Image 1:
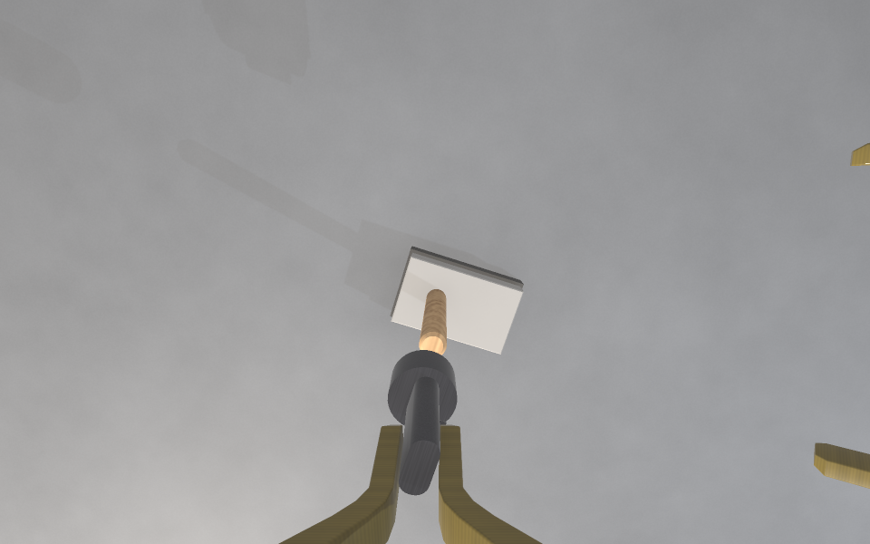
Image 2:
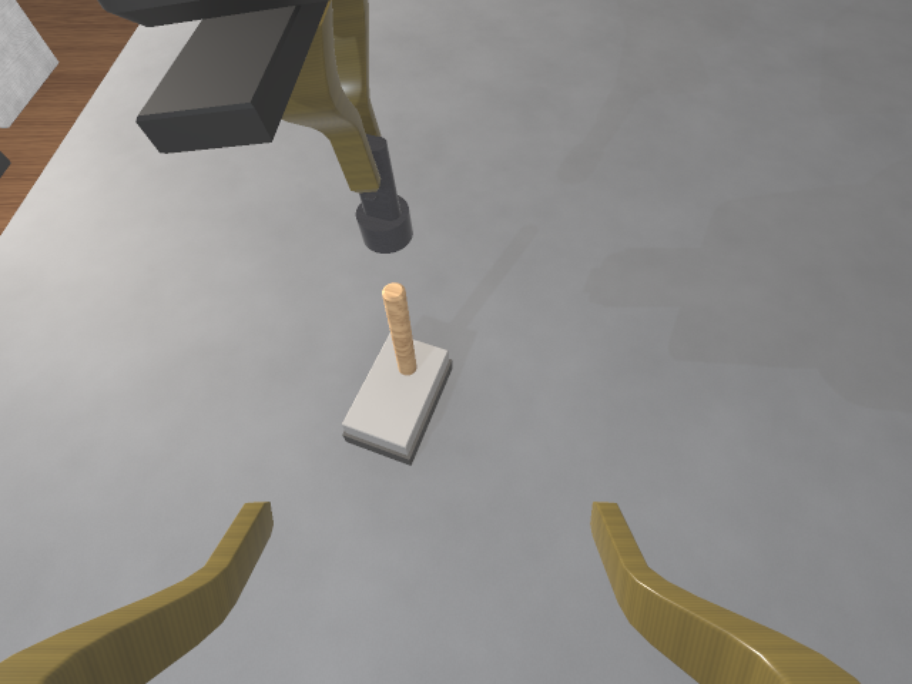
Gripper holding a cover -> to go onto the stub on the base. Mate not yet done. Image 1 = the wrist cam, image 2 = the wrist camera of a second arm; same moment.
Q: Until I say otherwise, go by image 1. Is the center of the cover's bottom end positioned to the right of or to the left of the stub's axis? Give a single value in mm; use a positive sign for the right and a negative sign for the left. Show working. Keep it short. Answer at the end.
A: Leading end at [423, 379], stub at [432, 346]
Gap along the axis ≈ 27.9 mm
Pushed straight on, it lands at [427, 342]
Its miss has a component of 5.8 px to the left
Scale that way ≈ 3.04 px/mm
Offset = 5.8 / 3.04 = 1.9 mm
So: -1.9

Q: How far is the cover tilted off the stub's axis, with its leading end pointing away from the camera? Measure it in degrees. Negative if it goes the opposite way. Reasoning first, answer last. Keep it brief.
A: If it were straight, the cover would be seen about 25° from end-on
It's seen about 27° from end-on
Its tail end leans 27 - 25 = 2° further from the camera, so its leading end points nearer to the camera
So: -2

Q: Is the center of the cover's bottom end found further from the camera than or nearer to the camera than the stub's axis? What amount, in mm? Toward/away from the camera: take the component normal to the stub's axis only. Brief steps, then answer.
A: Image 1: leading end at [423, 379], stub at [432, 346]
Image 2: leading end at [388, 234], stub at [393, 290]
Let g be the gap along the axis, d the offset away from image 1's camera, and s the offset to the right in image 1
s ≈ -1.9 mm
In image 1 it looks 8.8 mm out along the axis: 0.35 g + 0.94 d + 0.02 s = 8.8
In image 2 it looks 18.5 mm out along the axis: 0.62 g + 0.27 d - 0.73 s = 18.5
Solving: g = 28.1 mm, d = -1.0 mm
So: nearer, 1.0 mm
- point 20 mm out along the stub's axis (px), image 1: [431, 371]
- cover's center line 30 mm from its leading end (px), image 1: [420, 448]
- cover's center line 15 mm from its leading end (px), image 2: [379, 201]
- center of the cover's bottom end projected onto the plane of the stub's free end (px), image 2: [396, 286]

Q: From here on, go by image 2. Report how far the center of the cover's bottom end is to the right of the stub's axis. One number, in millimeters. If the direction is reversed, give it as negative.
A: 1.5

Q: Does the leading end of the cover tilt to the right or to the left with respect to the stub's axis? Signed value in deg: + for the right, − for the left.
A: 3

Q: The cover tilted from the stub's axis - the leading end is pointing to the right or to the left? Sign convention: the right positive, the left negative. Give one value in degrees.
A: 3
